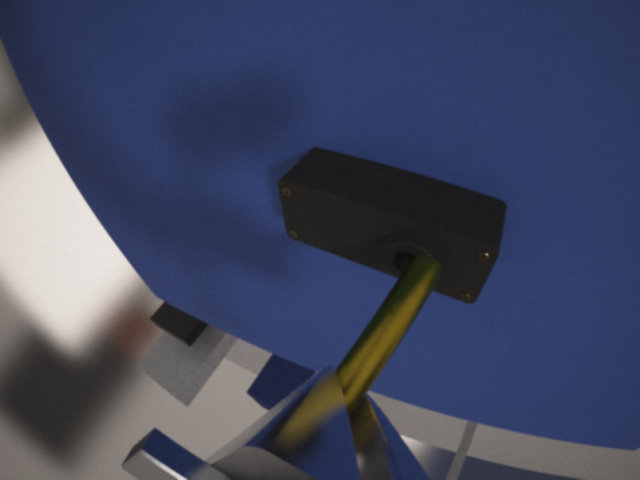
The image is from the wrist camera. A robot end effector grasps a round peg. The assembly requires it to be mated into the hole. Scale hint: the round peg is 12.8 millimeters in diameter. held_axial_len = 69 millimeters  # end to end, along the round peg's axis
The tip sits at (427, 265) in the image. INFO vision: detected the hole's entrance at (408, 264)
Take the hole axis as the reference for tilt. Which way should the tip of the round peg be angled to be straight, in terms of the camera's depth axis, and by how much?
Away from the camera, 13°

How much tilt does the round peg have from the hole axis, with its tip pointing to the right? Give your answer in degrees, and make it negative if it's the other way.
8

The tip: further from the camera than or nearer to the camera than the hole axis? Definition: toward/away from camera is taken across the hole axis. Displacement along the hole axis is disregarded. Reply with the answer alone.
Nearer

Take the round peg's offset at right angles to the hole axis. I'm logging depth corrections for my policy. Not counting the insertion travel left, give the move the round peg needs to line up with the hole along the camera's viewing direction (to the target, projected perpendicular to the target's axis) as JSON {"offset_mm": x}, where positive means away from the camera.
{"offset_mm": 12}

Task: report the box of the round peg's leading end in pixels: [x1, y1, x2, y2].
[412, 253, 442, 276]

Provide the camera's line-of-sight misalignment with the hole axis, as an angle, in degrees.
51 degrees

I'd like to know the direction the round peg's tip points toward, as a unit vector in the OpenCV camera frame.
[0.58, -0.72, 0.37]

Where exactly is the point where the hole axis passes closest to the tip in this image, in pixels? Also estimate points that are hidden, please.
(403, 276)

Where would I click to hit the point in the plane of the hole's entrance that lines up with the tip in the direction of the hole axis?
(432, 253)

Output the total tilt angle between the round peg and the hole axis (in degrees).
15 degrees
